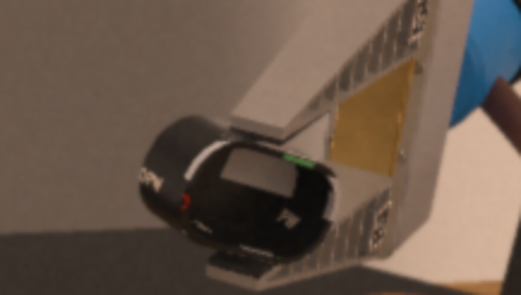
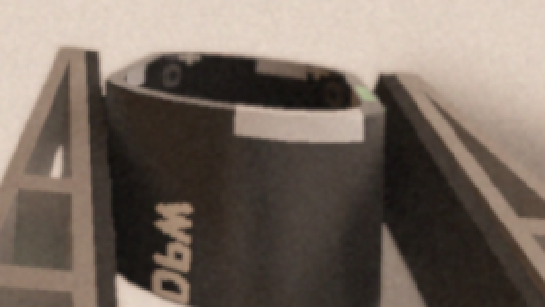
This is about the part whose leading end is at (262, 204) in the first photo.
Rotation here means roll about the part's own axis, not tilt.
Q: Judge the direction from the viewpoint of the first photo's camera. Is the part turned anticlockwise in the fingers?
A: No

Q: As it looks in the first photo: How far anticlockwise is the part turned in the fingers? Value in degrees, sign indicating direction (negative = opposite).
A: -20
